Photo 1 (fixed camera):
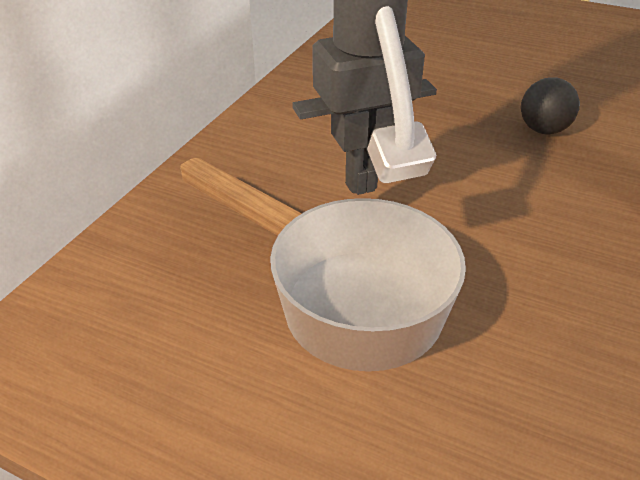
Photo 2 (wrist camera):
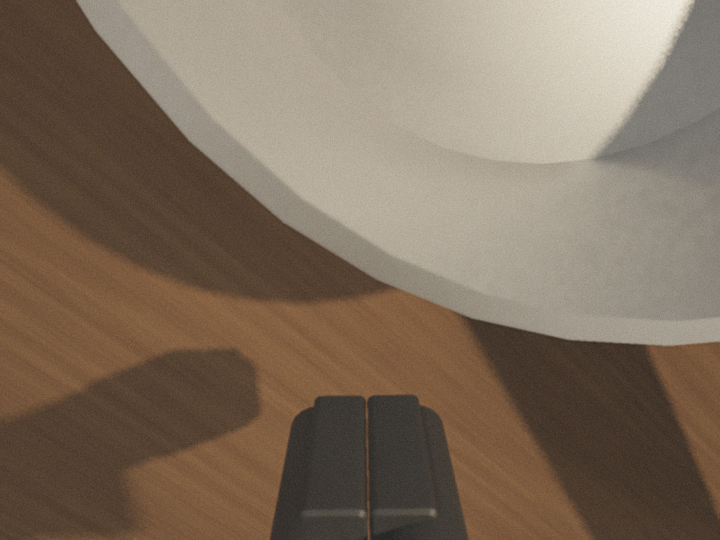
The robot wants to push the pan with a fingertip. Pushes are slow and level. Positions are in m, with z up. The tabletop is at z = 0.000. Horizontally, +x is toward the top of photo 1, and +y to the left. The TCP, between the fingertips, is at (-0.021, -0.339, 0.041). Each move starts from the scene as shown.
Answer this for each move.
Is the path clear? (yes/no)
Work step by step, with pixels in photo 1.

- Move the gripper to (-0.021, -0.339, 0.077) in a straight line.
Path of the gripper's tip: (361, 185) to (362, 152)
Height above the table: 0.041 m to 0.077 m
Nothing is in the way.
Answer: yes

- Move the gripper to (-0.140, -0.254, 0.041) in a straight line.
Path of the gripper's tip: (361, 185) to (257, 278)
Height above the table: 0.041 m to 0.041 m
After 0.033 m, a finger hits the pan at (348, 199).
Answer: no

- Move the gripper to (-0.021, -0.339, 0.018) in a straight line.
Path of the gripper's tip: (361, 185) to (360, 205)
Height above the table: 0.041 m to 0.018 m
Nothing is in the way.
Answer: yes

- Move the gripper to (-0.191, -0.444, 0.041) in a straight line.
Path of the gripper's tip: (361, 185) to (523, 328)
Height above the table: 0.041 m to 0.041 m
After 0.028 m, a finger hits the pan at (378, 199).
Answer: no

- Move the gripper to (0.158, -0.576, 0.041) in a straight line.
Path of the gripper's tip: (361, 185) to (566, 89)
Height above the table: 0.041 m to 0.041 m
After 0.231 m, a finger hits the ball at (534, 102).
Answer: no
